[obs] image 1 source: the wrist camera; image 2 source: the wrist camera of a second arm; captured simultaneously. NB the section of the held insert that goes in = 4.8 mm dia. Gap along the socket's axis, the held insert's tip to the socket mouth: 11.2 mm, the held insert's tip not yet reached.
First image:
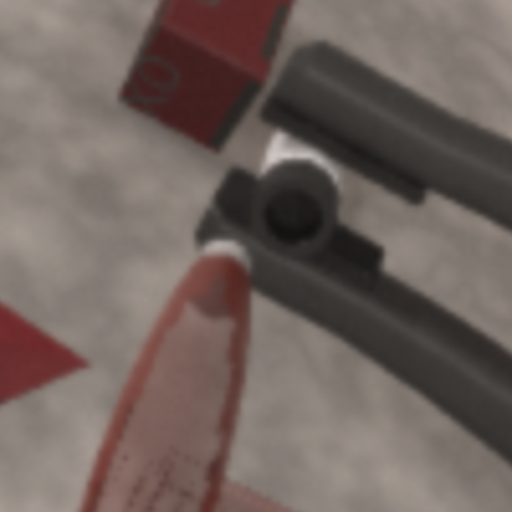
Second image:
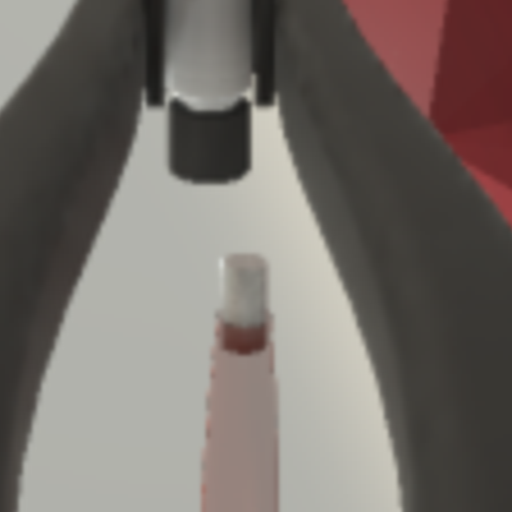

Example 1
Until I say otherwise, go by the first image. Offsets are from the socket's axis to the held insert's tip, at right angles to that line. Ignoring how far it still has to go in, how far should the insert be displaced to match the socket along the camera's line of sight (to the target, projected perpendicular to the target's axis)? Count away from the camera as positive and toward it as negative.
-2.7 mm
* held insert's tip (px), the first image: [224, 264]
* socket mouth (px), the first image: [292, 218]
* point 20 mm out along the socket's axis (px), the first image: [277, 282]
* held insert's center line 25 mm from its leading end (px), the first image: [196, 354]
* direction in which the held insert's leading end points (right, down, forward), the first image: [-0.01, -0.34, 0.94]
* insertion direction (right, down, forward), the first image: [0.00, -0.36, 0.93]
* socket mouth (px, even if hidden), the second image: [209, 171]
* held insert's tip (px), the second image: [245, 261]
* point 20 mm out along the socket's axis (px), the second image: [209, 362]
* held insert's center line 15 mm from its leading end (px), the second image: [242, 400]
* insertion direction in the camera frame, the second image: [0.00, -0.99, -0.15]
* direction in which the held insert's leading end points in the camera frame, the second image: [0.02, -0.99, -0.14]
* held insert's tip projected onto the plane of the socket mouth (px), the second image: [245, 156]
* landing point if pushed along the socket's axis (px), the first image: [236, 229]
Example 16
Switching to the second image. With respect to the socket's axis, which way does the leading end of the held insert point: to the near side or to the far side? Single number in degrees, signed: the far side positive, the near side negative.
0
